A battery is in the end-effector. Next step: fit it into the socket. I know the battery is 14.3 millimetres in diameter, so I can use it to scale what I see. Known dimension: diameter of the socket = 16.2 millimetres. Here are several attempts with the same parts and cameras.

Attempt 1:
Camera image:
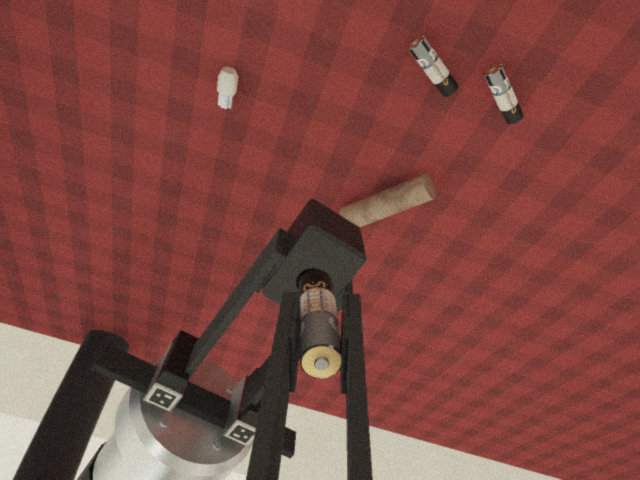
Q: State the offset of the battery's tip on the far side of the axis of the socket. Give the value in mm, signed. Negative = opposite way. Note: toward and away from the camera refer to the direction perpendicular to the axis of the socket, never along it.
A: -16.3
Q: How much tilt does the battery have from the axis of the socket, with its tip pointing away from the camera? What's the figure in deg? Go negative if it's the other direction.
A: 0.5
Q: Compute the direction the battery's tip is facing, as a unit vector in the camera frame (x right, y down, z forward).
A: [-0.04, -0.43, 0.90]
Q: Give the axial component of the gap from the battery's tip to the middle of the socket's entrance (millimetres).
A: 28.2 mm

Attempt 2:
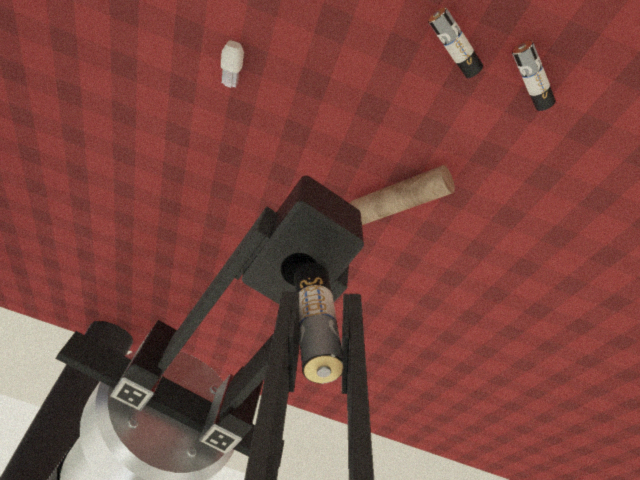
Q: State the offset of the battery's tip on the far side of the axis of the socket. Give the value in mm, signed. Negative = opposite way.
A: 1.4
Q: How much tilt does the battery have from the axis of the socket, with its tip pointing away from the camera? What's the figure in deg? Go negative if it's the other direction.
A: -7.6
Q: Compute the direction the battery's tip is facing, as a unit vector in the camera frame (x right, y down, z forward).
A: [-0.09, -0.56, 0.82]
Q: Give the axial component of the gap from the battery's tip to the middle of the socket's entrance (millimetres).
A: 1.4 mm

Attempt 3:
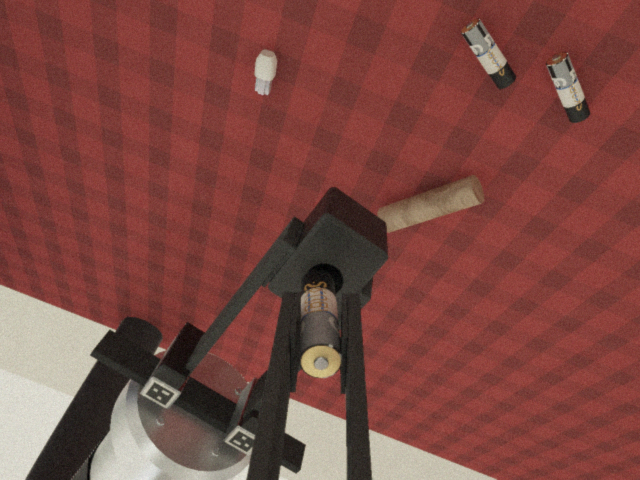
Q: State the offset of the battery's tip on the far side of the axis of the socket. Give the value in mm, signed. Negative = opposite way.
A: 0.5
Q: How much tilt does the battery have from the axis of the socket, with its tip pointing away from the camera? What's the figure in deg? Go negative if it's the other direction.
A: 1.6
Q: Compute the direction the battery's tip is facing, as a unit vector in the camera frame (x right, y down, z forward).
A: [-0.03, -0.42, 0.91]
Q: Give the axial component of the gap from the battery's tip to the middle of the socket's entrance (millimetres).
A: 4.0 mm

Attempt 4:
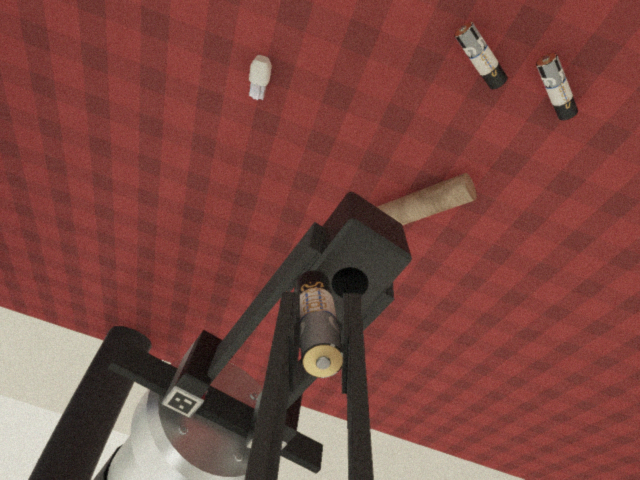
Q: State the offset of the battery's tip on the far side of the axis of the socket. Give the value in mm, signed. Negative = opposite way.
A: -3.6
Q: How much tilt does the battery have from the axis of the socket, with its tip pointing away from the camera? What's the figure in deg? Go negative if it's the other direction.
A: 0.9
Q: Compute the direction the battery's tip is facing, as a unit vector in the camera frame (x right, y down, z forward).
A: [-0.08, -0.42, 0.91]
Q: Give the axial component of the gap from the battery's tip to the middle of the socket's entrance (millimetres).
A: 8.3 mm

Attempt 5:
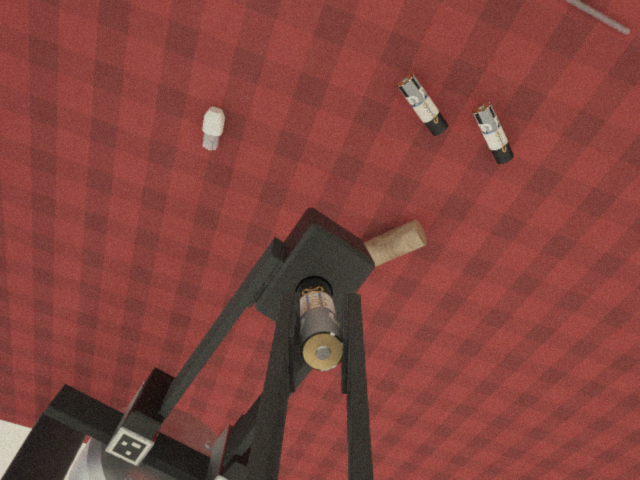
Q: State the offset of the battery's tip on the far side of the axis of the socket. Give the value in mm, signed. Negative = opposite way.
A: -0.2
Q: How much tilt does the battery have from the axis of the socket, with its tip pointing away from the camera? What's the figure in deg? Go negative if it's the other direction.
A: -0.1
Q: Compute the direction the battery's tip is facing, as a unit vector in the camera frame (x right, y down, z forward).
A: [-0.07, -0.27, 0.96]
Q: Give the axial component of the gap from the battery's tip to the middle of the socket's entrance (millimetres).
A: 0.8 mm

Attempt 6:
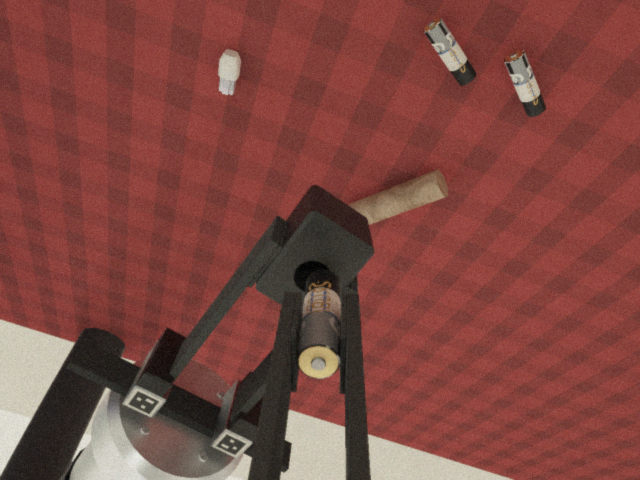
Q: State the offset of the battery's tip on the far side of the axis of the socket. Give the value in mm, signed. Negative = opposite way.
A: 0.0
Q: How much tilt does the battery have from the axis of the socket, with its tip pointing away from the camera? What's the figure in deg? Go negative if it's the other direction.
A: -0.2
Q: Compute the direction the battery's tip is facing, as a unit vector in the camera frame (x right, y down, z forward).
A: [0.04, -0.43, 0.90]
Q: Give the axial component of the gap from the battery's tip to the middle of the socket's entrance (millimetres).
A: 5.6 mm

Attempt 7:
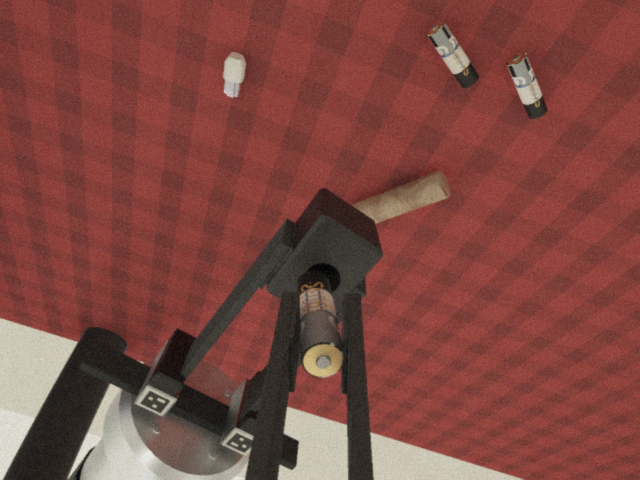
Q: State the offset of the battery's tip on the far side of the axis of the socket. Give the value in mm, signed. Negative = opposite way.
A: -2.5
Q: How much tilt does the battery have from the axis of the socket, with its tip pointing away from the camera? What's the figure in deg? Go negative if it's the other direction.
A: 1.5
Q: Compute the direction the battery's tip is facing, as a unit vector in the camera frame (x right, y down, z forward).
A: [-0.08, -0.41, 0.91]
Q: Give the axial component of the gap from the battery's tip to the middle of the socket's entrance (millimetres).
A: 9.5 mm

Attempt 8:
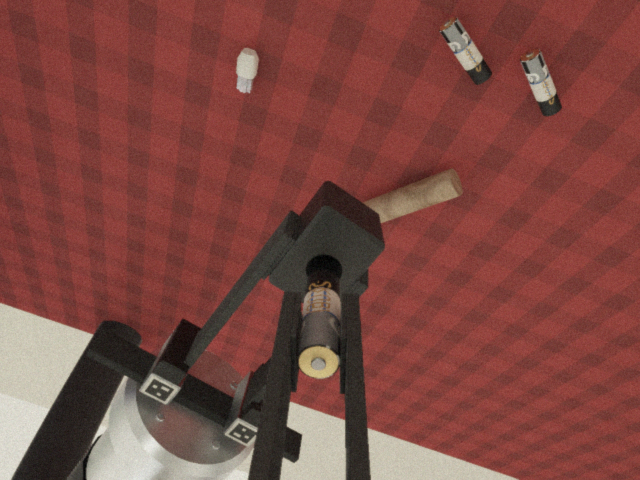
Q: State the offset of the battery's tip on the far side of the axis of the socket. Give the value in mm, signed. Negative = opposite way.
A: 0.0
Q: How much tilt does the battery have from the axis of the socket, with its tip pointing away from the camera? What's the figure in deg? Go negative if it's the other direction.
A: 0.0
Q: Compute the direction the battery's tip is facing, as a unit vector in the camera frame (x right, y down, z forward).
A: [0.04, -0.43, 0.90]
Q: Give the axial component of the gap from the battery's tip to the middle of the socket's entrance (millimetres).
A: 11.4 mm
